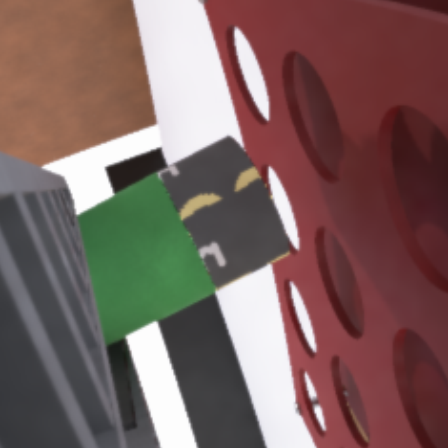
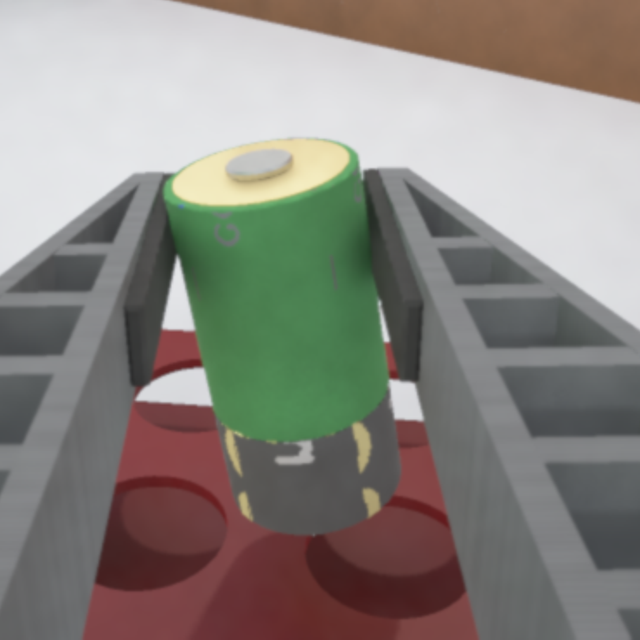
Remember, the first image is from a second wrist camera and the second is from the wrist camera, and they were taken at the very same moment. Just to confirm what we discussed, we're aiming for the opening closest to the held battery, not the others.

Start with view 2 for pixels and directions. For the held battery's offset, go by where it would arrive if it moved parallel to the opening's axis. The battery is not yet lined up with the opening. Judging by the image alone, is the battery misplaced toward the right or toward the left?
Toward the left

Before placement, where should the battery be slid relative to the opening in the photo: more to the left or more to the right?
It should be slid more to the right.

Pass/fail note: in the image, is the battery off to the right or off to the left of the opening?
Off to the left

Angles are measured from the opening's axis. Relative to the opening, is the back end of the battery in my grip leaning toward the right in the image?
No

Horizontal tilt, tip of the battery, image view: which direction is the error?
Right
